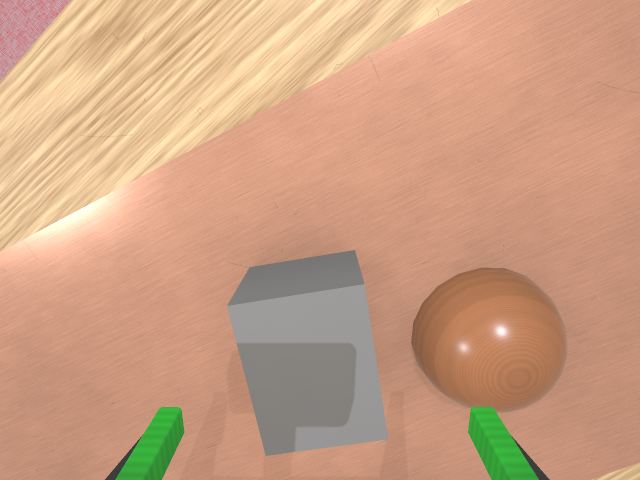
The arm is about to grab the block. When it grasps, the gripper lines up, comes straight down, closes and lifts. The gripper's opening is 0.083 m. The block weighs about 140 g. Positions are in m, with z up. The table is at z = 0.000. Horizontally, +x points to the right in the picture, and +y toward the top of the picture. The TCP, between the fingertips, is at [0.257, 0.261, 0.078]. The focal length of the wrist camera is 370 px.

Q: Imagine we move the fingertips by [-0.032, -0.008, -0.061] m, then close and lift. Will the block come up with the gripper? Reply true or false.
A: false
